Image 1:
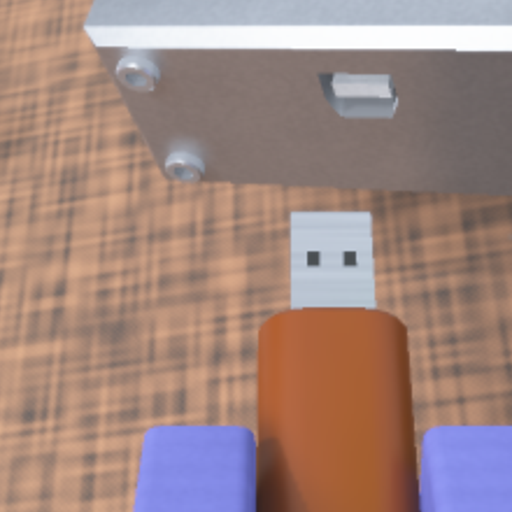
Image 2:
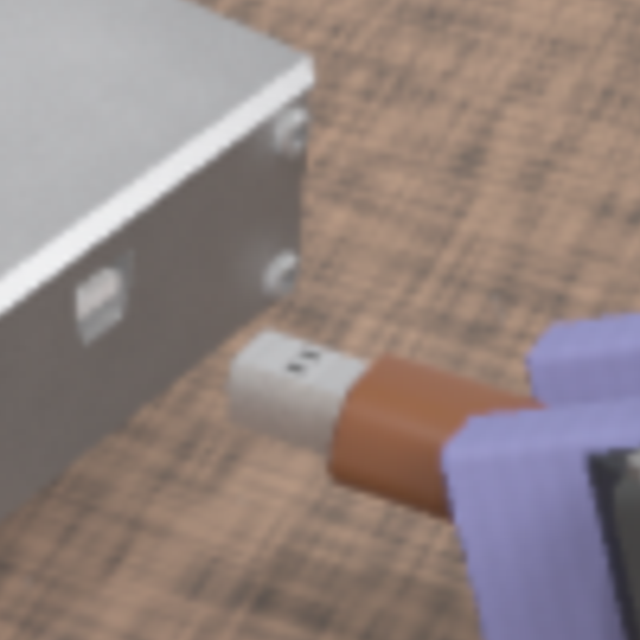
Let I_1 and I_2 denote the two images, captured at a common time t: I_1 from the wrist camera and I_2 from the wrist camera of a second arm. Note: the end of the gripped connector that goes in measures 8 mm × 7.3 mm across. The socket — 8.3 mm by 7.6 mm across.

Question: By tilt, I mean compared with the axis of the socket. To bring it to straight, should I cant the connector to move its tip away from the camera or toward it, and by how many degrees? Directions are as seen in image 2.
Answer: Tip away from the camera, 10°
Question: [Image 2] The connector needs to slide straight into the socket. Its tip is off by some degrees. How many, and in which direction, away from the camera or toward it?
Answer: 10 degrees, toward the camera.
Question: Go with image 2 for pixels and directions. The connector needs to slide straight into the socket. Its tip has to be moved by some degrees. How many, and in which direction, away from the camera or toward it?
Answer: 10 degrees, away from the camera.
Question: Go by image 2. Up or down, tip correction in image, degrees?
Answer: Up 8°
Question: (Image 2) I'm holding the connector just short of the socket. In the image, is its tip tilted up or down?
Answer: Down
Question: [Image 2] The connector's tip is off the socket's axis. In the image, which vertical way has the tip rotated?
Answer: Down
